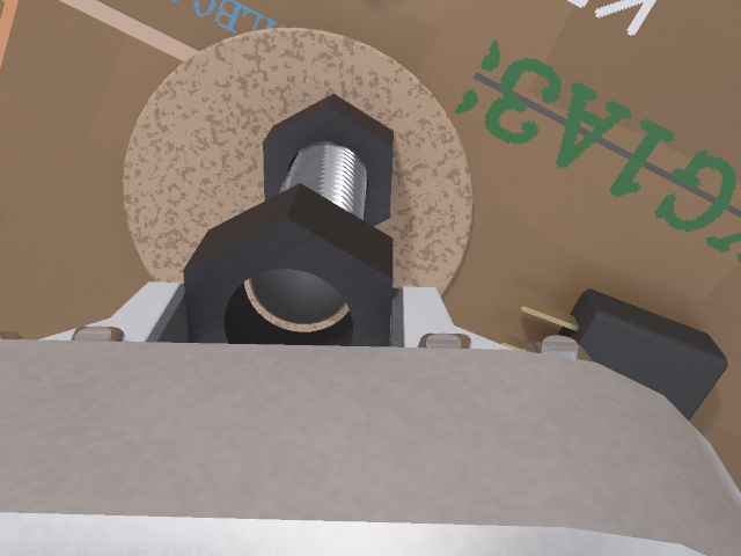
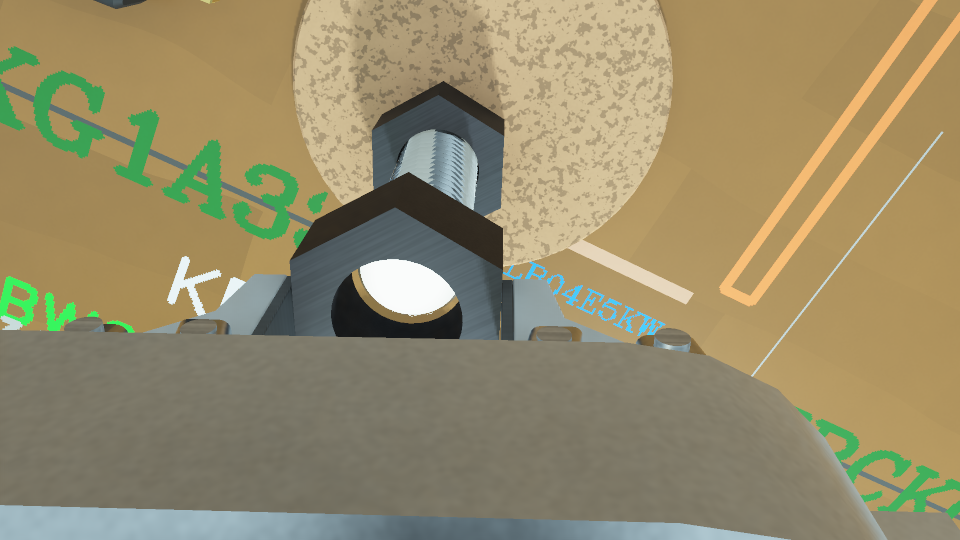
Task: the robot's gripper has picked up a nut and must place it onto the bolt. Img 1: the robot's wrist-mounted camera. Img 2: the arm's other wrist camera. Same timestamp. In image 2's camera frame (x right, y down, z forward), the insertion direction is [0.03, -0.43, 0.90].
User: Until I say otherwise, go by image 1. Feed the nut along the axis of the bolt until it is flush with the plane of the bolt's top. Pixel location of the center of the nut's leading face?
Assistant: (301, 279)
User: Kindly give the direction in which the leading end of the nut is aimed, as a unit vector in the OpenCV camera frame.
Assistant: [0.03, -0.42, 0.91]
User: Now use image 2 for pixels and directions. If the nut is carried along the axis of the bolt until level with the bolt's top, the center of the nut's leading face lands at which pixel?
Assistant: (410, 269)
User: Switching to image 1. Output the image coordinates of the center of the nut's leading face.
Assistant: (301, 281)
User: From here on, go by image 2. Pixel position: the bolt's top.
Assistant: (410, 269)
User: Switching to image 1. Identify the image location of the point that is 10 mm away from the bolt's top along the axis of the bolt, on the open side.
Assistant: (294, 304)
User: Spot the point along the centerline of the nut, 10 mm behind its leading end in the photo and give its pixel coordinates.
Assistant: (294, 307)
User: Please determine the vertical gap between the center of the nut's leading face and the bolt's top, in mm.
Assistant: 1
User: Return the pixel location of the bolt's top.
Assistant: (301, 279)
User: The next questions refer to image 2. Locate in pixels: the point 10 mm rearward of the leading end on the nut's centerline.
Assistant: (402, 298)
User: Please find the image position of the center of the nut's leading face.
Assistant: (409, 272)
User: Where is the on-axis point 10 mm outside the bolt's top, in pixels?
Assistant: (404, 295)
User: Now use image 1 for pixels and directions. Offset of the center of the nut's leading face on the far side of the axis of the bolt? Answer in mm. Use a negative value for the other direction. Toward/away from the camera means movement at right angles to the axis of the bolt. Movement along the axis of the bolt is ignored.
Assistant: 0
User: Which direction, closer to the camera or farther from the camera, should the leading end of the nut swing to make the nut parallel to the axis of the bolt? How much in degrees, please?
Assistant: 0 degrees
